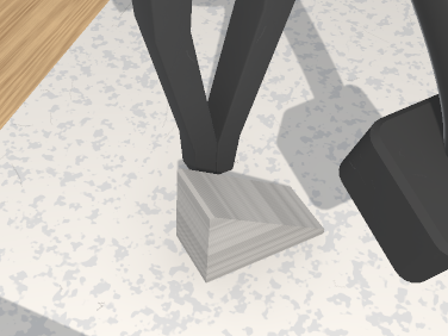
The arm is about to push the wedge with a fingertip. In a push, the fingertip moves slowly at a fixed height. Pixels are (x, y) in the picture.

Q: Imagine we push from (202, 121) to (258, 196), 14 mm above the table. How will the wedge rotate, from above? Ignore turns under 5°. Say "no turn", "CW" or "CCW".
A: CW
